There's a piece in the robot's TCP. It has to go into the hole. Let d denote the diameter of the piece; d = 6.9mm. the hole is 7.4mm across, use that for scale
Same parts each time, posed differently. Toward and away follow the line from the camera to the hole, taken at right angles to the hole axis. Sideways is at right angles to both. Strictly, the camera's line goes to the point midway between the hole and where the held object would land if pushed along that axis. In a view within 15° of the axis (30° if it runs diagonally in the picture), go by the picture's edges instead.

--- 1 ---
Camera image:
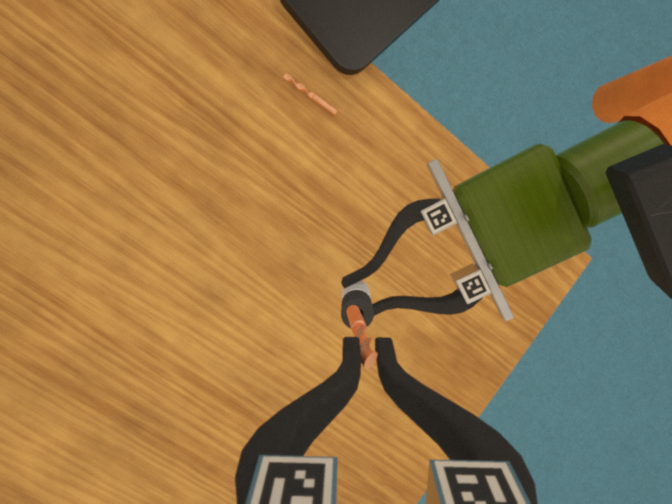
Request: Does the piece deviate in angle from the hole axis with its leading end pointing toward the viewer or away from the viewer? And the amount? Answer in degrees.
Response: away, 5.0 degrees

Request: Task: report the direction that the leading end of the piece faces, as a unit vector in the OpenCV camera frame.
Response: [-0.04, -0.09, 1.00]

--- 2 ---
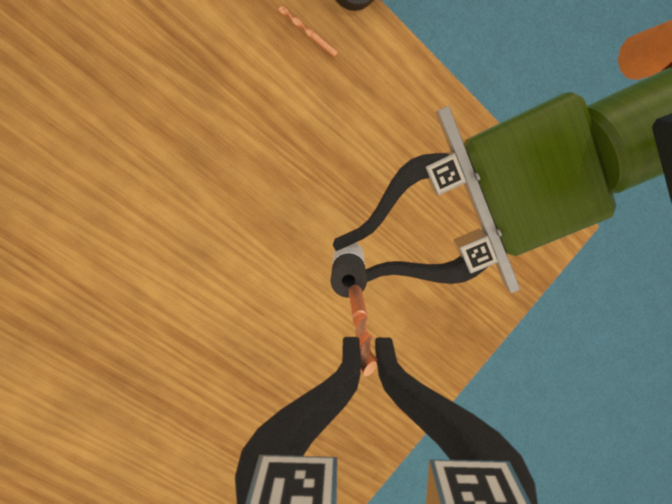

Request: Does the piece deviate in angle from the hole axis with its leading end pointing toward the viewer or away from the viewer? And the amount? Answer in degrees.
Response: toward, 0.4 degrees

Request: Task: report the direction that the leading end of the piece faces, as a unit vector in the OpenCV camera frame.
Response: [-0.03, -0.29, 0.96]

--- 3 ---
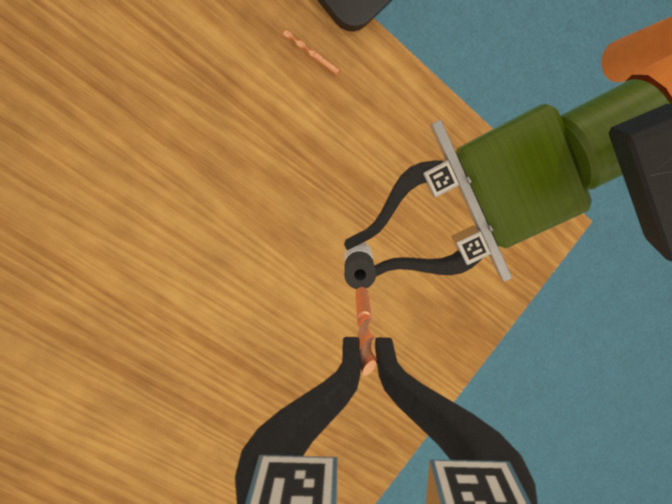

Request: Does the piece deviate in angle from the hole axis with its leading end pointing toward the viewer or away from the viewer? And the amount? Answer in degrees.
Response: 0.0 degrees

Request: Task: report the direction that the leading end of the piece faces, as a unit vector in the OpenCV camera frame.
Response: [0.03, -0.27, 0.96]

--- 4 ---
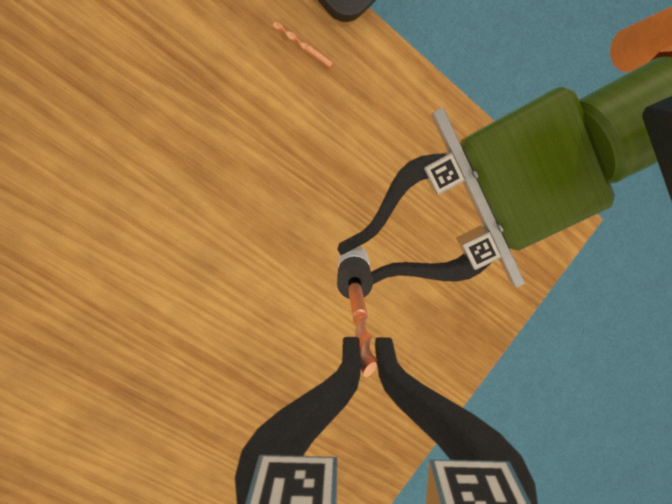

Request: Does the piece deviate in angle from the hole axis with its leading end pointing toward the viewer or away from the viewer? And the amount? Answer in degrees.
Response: toward, 2.9 degrees

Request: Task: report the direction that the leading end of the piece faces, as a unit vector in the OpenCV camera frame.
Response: [-0.03, -0.31, 0.95]

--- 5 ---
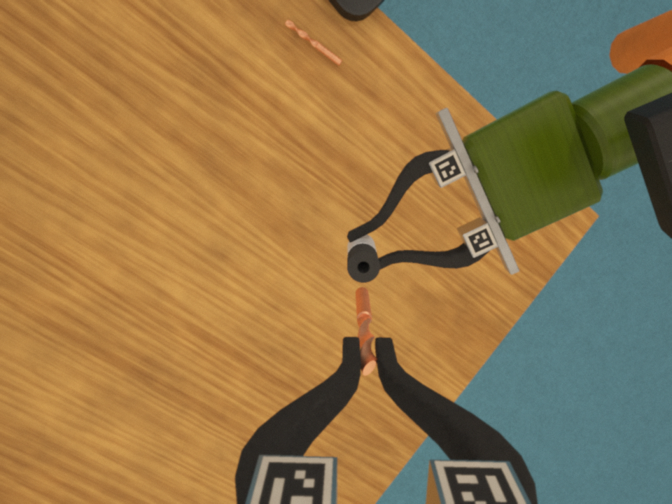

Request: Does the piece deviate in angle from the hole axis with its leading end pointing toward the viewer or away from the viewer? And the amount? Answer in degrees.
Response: away, 0.4 degrees

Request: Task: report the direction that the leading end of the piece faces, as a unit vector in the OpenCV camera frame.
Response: [0.03, -0.27, 0.96]

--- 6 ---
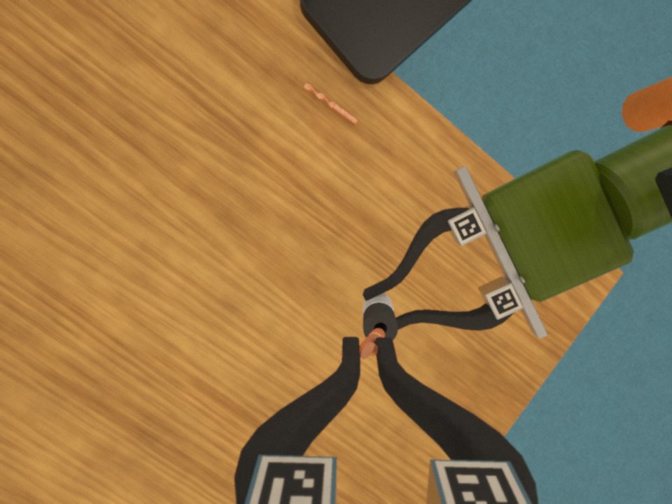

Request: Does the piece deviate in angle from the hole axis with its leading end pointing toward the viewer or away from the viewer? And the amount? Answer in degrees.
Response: away, 16.6 degrees

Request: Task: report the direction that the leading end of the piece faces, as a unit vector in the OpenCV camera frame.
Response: [0.16, 0.13, 0.98]

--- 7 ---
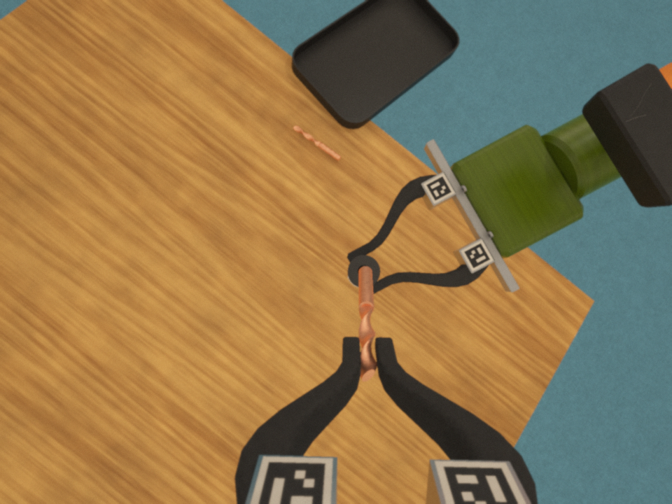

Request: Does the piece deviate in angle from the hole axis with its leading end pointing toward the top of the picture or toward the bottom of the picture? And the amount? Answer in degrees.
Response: up, 33.2 degrees

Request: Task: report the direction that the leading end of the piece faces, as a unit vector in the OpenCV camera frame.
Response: [0.05, -0.47, 0.88]

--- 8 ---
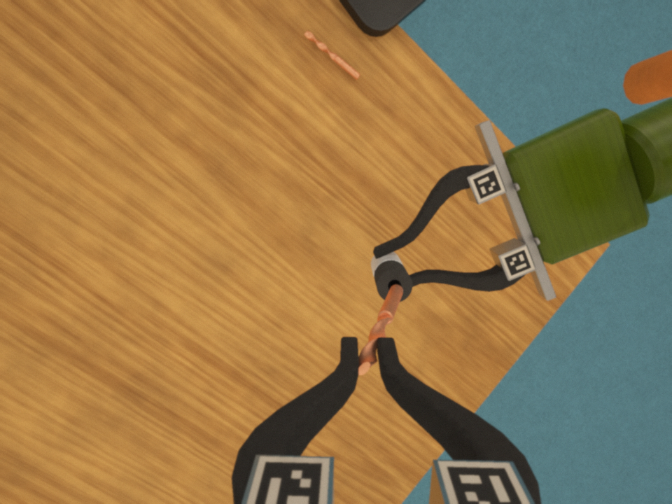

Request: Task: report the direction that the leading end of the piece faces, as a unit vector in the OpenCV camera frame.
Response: [0.31, -0.29, 0.91]
